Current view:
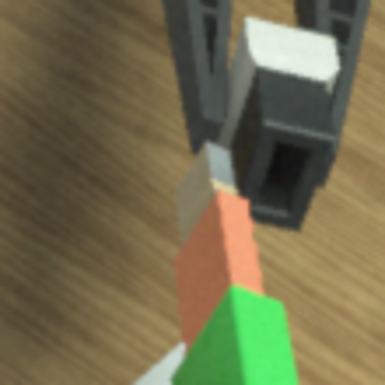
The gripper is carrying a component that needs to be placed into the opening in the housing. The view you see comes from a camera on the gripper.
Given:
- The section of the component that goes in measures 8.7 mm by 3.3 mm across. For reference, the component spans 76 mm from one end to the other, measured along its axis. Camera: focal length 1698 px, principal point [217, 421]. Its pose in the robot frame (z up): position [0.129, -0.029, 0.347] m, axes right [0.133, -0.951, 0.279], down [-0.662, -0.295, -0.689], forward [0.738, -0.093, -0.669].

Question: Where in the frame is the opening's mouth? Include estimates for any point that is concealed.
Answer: [282, 179]
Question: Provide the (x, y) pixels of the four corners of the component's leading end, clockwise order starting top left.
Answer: [205, 141], [227, 150], [197, 199], [176, 191]
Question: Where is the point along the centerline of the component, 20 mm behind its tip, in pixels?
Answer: [214, 261]
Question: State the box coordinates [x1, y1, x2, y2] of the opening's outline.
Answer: [254, 143, 310, 214]
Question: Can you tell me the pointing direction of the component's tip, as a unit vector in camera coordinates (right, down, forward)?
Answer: [-0.09, -0.65, 0.75]
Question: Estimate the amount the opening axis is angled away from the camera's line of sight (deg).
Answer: 32
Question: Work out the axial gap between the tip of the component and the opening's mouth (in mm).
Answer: 2
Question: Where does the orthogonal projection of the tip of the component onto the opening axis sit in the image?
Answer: [283, 186]
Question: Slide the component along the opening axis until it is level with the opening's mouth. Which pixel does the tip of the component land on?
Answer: [201, 164]
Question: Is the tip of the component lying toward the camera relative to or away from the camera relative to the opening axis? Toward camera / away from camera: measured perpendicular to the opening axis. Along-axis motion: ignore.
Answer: toward
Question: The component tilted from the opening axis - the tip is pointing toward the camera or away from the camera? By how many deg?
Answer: 1° toward
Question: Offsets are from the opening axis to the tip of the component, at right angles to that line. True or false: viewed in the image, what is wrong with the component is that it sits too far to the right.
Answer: False
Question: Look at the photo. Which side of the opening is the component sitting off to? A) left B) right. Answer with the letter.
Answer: A
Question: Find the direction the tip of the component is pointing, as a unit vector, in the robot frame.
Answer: [0.98, 0.20, -0.08]
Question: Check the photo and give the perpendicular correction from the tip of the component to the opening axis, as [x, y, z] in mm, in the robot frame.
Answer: [1.7, -10.8, 0.5]
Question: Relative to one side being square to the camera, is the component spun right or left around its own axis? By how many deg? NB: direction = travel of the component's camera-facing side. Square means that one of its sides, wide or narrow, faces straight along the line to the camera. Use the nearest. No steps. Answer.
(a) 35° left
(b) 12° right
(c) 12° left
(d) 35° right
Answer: d
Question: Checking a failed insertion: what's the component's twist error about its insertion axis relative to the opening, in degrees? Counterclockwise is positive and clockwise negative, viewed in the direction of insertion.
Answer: -12°
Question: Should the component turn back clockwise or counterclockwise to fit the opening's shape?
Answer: counterclockwise
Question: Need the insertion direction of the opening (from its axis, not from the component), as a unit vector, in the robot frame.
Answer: [0.98, 0.16, -0.08]
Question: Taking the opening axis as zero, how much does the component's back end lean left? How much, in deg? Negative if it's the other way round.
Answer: -3
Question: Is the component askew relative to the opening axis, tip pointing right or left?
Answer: left
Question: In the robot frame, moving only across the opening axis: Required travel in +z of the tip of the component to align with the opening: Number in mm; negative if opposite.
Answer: 1
